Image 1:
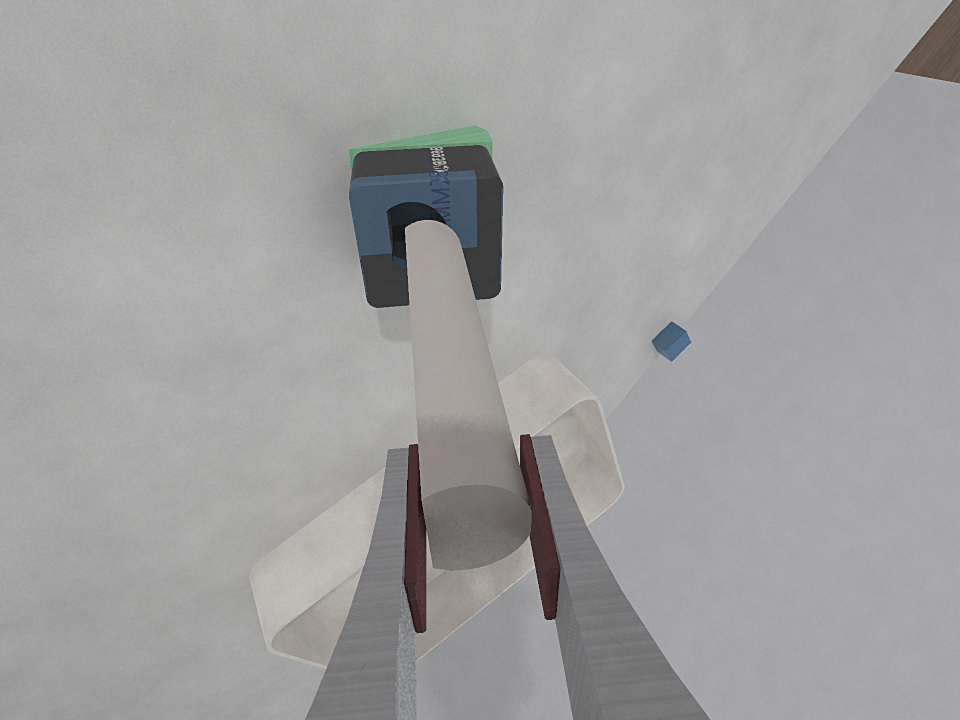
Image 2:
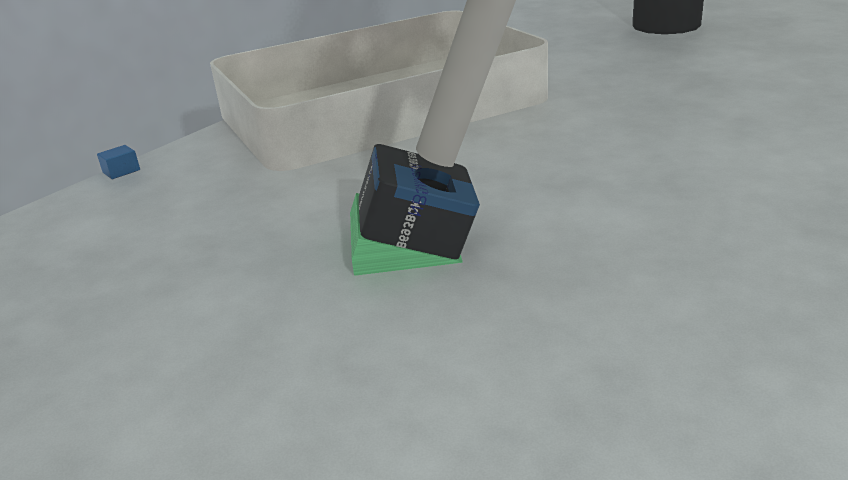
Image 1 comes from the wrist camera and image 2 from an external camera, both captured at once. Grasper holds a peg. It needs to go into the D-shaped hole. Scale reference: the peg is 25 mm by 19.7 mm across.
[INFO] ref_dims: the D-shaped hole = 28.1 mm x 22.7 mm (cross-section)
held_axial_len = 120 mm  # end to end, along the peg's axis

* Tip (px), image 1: (427, 252)
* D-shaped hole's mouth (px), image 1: (412, 236)
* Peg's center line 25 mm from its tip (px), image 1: (432, 285)
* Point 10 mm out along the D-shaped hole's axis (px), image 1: (413, 248)
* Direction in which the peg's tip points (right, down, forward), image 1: [-0.13, -0.58, 0.80]
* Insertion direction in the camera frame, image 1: [-0.13, -0.63, 0.76]
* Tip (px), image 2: (437, 154)
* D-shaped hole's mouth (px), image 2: (438, 179)
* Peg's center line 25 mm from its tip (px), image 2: (453, 113)
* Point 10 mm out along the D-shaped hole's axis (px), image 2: (444, 163)
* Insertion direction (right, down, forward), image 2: [-0.30, 0.85, 0.44]
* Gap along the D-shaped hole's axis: 0.014 m
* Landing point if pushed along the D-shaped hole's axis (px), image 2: (429, 177)
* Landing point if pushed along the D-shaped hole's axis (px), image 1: (425, 235)

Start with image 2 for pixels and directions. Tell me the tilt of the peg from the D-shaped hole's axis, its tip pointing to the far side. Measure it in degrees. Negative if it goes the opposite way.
4

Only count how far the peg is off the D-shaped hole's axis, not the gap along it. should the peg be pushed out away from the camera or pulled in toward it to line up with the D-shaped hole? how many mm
pushed out away from the camera, 1 mm

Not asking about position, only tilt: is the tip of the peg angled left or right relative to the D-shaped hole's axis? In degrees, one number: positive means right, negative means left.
-1

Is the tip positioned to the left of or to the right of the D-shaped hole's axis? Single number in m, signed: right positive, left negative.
-0.005

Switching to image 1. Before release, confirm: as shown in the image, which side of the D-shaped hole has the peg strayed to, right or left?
Right

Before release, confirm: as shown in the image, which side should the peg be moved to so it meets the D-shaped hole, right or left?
Left
